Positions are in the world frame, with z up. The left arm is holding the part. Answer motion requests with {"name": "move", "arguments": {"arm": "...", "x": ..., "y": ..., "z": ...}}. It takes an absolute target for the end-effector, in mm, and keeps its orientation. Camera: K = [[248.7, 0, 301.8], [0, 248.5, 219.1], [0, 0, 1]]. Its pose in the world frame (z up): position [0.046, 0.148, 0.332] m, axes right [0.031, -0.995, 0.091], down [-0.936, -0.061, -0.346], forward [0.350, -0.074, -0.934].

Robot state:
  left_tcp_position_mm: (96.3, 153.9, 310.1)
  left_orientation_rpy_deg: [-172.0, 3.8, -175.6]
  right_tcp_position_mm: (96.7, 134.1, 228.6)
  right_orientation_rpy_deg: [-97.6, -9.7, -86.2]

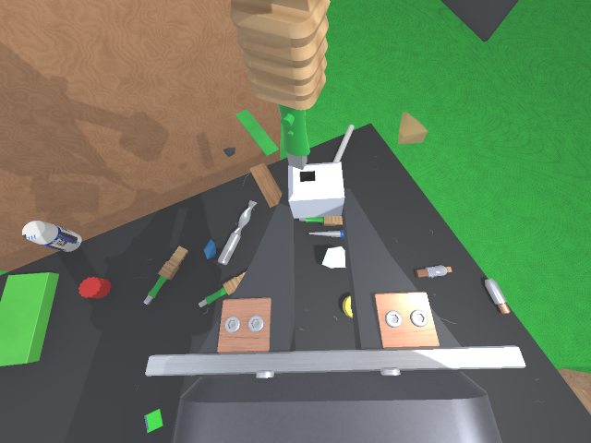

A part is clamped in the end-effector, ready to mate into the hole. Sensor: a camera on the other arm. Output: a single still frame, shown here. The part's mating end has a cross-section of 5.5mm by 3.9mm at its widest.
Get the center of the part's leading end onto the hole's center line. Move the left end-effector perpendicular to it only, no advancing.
{"name": "move", "arguments": {"arm": "left", "x": 97.7, "y": 151.2, "z": 310.6}}
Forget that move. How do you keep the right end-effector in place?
{"name": "move", "arguments": {"arm": "right", "x": 96.7, "y": 134.1, "z": 228.6}}
